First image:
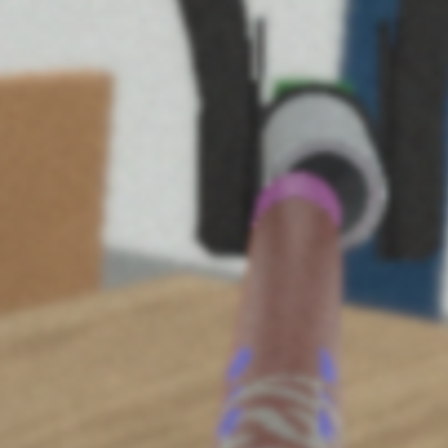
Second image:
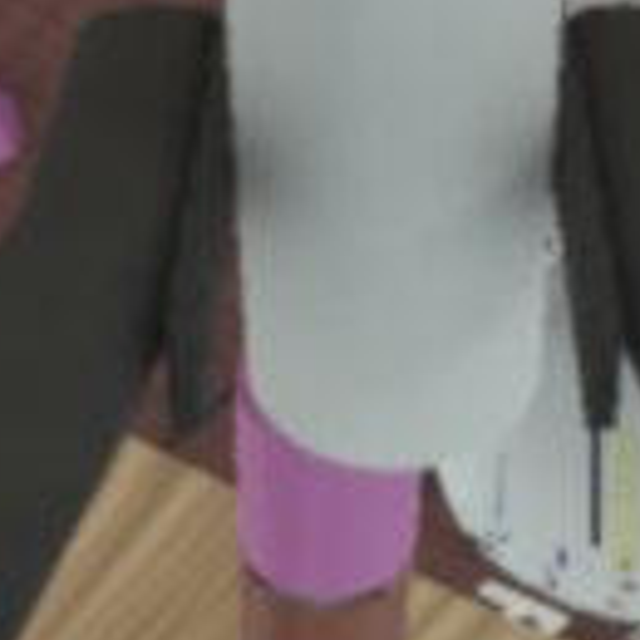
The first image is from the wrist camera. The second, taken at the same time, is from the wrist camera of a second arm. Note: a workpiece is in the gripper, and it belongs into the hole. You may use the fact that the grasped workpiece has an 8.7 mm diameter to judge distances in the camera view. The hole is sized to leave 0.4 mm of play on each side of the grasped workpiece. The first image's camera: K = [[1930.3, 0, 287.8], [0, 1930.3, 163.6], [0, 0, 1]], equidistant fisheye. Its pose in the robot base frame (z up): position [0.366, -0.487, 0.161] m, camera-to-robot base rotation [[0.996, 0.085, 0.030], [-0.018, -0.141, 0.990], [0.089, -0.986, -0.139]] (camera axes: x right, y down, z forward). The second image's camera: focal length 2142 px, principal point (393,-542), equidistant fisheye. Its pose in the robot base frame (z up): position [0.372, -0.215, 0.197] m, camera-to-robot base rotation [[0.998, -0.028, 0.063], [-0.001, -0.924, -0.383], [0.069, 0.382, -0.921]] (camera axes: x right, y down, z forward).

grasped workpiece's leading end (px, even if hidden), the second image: (332,366)
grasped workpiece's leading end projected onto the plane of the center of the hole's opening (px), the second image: (331,341)
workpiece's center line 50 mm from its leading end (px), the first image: (287,340)
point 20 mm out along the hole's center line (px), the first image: (331,232)
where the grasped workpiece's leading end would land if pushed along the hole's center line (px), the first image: (297,209)
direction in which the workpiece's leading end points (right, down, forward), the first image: [0.02, -0.18, 0.98]
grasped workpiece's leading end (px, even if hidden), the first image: (298,212)
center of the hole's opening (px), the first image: (324,195)
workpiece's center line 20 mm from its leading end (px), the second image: (324,609)

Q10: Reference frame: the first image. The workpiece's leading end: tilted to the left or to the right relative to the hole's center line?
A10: right

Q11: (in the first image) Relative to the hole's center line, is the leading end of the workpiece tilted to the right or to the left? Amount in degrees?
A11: right, 2°

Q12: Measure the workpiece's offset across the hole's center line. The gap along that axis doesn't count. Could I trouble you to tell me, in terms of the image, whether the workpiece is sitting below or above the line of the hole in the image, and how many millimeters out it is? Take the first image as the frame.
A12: Below, 1.5 mm
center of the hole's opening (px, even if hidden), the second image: (393,366)
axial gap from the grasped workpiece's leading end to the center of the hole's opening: 1.7 mm

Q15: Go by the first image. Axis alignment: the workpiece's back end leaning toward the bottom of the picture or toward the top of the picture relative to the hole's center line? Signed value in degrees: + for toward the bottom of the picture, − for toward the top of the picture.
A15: 1

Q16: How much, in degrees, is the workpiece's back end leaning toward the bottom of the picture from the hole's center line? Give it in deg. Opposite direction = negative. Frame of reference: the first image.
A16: 1

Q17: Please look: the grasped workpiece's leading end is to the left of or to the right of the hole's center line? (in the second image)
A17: left

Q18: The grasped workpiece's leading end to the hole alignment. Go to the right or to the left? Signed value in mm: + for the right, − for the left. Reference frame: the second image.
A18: 2.8

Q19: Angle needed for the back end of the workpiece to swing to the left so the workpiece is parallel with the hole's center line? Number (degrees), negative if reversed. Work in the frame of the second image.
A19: -2

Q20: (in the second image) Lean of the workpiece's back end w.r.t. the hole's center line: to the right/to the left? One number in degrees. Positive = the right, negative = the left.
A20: -2
